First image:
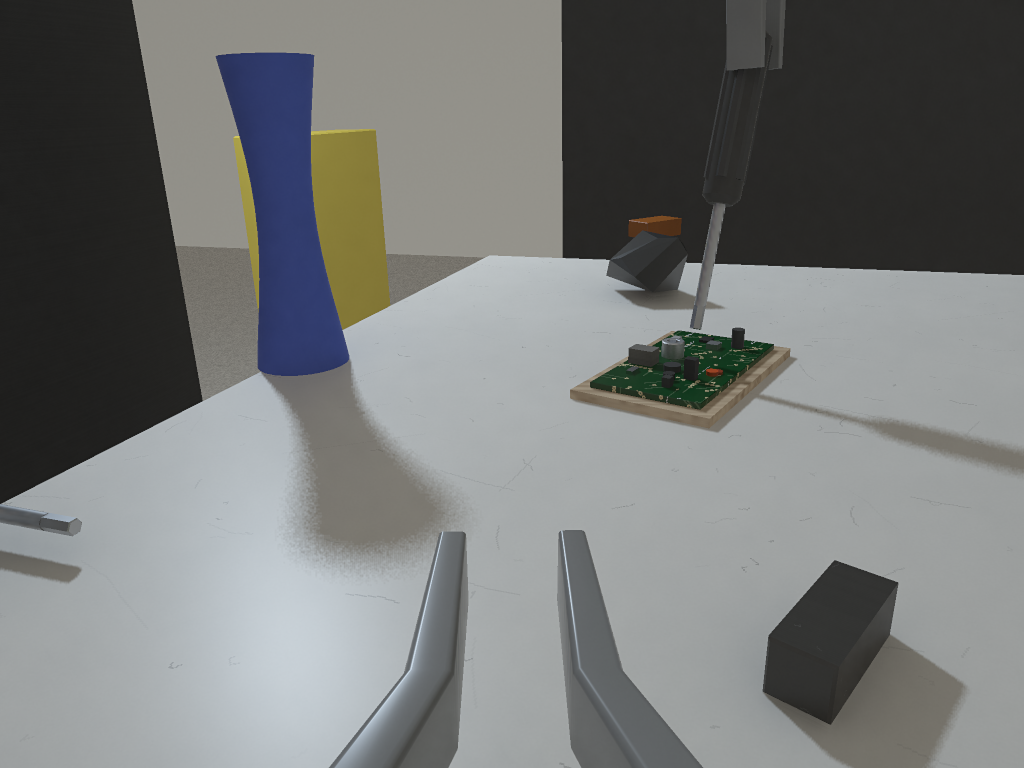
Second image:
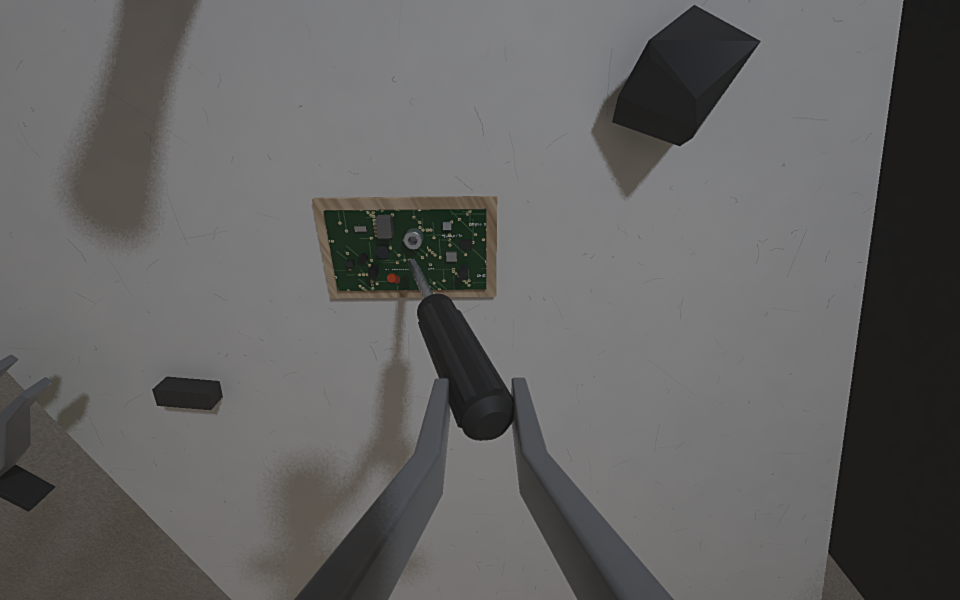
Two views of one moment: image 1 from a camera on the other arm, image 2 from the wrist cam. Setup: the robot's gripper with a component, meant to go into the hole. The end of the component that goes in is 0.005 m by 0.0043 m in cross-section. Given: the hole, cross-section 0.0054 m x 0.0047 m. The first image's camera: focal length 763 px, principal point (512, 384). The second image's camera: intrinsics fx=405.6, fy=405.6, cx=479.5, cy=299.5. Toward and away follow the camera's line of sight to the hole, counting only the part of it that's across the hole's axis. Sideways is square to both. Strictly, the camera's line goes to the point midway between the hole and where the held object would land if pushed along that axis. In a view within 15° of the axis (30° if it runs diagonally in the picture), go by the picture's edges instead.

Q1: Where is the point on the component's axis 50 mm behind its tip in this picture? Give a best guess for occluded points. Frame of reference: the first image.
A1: (718, 212)
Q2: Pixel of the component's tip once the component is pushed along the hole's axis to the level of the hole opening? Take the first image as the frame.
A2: (694, 344)
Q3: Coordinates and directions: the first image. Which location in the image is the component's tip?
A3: (695, 329)
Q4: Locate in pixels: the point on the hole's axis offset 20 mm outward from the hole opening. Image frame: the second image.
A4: (406, 253)
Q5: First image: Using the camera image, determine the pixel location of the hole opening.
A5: (673, 340)
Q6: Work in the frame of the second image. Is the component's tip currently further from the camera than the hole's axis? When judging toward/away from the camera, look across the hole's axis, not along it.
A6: Yes
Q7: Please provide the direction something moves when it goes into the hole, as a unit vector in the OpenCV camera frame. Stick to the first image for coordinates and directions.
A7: [0.03, 0.94, 0.34]
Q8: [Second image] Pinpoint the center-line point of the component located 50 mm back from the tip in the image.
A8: (432, 304)
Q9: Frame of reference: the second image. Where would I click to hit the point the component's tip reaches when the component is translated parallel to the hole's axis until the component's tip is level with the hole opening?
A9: (413, 258)
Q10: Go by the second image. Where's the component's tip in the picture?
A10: (411, 262)
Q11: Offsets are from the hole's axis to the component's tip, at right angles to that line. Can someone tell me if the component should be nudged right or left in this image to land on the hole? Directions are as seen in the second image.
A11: It should be nudged left.
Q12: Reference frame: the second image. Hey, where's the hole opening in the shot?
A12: (412, 240)
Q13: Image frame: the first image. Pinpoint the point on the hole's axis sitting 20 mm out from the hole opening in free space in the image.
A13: (675, 296)
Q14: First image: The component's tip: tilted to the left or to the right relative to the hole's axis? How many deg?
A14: Left, 8 deg
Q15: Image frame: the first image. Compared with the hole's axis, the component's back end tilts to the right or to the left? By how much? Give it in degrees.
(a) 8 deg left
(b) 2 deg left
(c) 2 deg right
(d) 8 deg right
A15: d
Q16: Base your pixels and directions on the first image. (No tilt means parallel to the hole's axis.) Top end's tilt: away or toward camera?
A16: away
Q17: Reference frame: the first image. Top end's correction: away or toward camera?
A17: toward
